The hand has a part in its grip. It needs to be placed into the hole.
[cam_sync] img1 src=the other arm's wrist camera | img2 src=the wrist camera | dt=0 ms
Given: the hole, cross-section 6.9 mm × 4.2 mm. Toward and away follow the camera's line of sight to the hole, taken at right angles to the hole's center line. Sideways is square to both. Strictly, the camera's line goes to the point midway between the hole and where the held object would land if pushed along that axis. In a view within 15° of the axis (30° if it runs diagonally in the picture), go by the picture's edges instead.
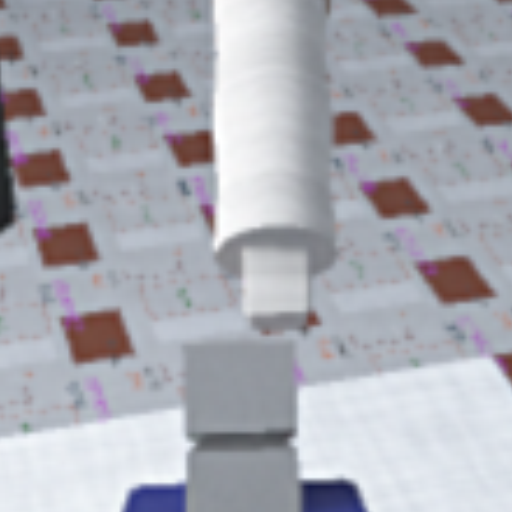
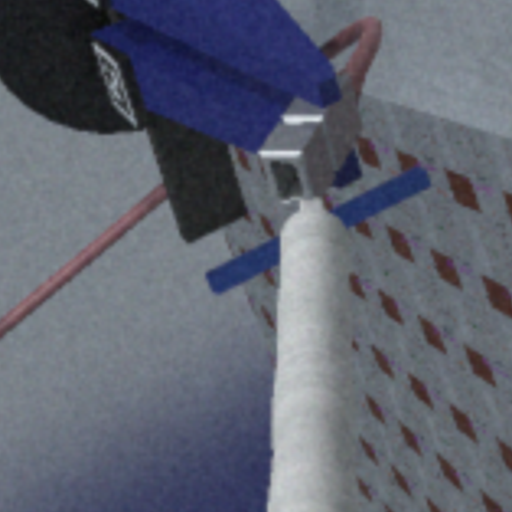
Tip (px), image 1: [278, 321]
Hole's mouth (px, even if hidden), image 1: [239, 344]
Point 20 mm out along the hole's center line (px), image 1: [232, 125]
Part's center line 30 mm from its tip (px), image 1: [271, 66]
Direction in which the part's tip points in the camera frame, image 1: [0.02, 0.92, -0.40]
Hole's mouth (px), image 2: [287, 181]
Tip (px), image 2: [315, 214]
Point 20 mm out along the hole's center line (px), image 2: [233, 267]
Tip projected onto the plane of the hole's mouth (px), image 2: [322, 202]
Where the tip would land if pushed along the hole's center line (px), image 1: [279, 352]

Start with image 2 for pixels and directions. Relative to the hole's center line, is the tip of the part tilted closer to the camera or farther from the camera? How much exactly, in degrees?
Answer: Farther, 13°

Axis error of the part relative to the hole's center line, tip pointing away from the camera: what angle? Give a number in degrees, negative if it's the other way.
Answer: 13

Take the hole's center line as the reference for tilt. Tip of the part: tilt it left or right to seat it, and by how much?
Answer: Right by 16°

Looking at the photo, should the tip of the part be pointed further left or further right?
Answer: It should be pointed further right.
